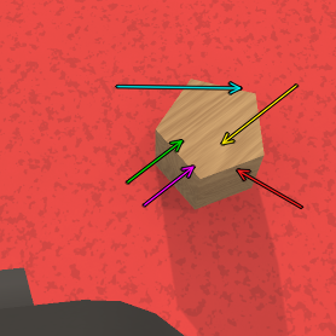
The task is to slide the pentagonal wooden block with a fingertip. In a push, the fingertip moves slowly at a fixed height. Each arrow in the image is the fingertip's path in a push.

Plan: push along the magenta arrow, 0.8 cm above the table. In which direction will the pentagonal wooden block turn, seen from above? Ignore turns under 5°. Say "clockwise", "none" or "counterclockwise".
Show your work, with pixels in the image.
The push goes from [144, 205] to [192, 167].
In the image, it goes mostly right.
The center of mass is at [209, 145]. Projected to the push's height, it's at [207, 155].
The push's line passes through the center of mass.
Pushing right, through the center of mass, slides it with almost no turn.
Answer: none
